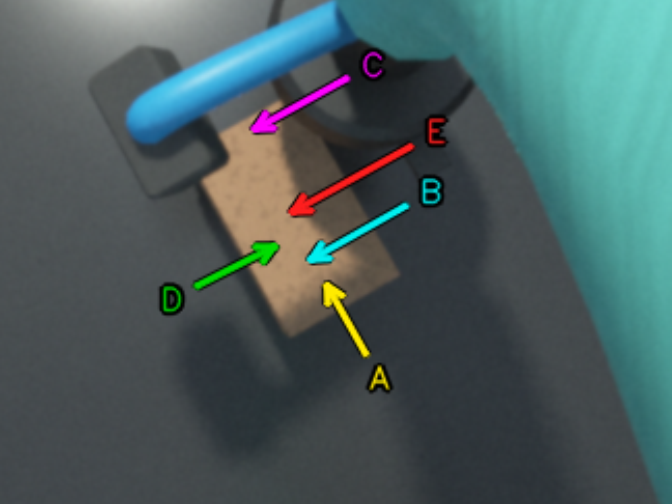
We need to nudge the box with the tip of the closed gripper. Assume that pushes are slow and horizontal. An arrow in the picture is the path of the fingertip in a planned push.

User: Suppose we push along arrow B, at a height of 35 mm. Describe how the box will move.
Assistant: It slides, and turns clockwise by about 25° (seen from above).
